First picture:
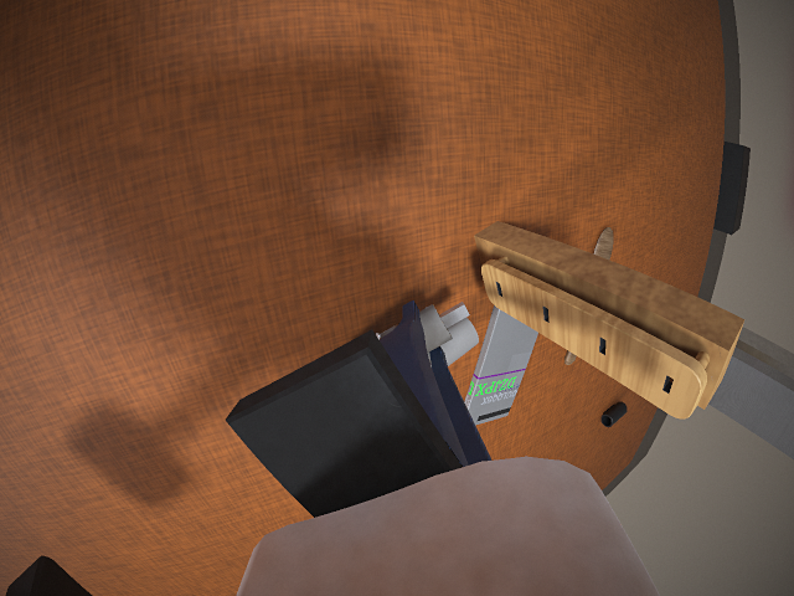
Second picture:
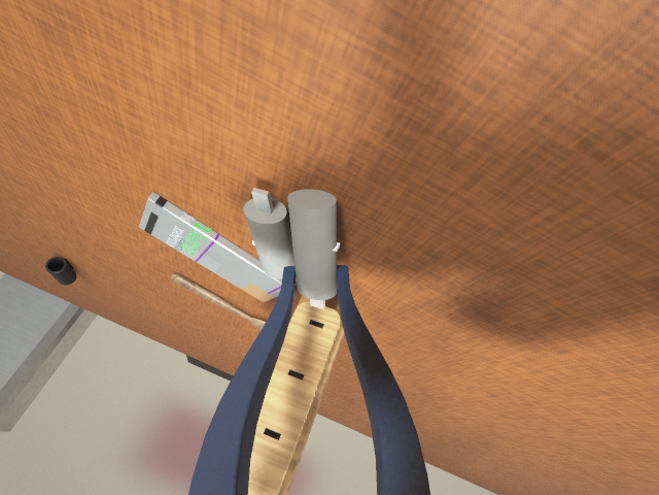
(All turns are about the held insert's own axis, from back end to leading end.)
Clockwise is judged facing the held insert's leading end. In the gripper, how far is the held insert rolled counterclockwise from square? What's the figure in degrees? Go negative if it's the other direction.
23
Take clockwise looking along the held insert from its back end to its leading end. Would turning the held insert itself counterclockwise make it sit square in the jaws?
yes
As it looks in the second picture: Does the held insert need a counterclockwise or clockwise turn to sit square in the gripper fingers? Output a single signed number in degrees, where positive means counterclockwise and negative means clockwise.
23
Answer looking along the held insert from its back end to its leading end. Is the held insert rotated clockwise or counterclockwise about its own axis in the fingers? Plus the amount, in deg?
clockwise, 23 degrees
